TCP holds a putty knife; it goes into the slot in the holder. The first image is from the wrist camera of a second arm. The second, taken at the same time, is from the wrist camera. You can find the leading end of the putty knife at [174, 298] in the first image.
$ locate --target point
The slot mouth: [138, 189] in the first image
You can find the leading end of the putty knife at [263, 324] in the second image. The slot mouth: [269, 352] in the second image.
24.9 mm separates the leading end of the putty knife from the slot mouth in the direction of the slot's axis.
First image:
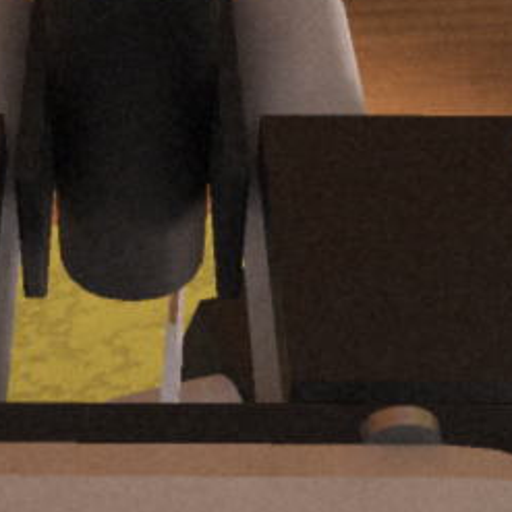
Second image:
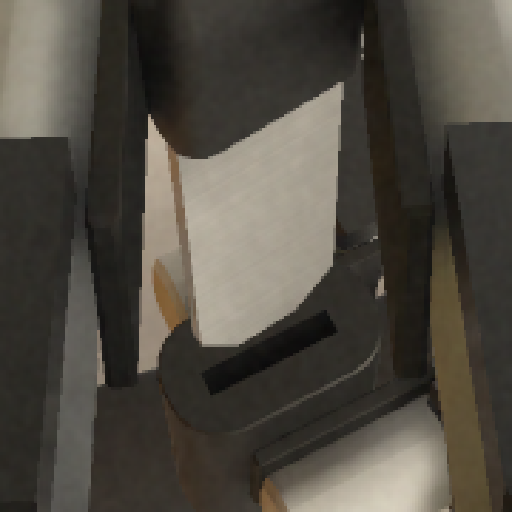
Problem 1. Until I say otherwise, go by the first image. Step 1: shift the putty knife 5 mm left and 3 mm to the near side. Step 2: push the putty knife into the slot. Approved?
No. Roll the putty knife 5° clockwise, as seen from its back end. Then make that move, and push it straight in.

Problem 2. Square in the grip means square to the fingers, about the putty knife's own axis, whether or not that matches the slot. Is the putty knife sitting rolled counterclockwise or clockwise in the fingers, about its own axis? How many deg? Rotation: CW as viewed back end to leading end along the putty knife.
31° counterclockwise
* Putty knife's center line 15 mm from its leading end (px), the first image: [172, 364]
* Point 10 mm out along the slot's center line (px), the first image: [138, 244]
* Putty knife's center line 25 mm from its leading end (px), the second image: [260, 233]
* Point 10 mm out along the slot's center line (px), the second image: [268, 323]
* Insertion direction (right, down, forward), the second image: [0.03, 0.57, 0.82]
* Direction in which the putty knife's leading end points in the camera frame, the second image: [0.03, 0.57, 0.82]
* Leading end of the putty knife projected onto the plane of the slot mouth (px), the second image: [266, 396]
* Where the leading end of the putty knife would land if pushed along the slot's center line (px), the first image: [179, 169]
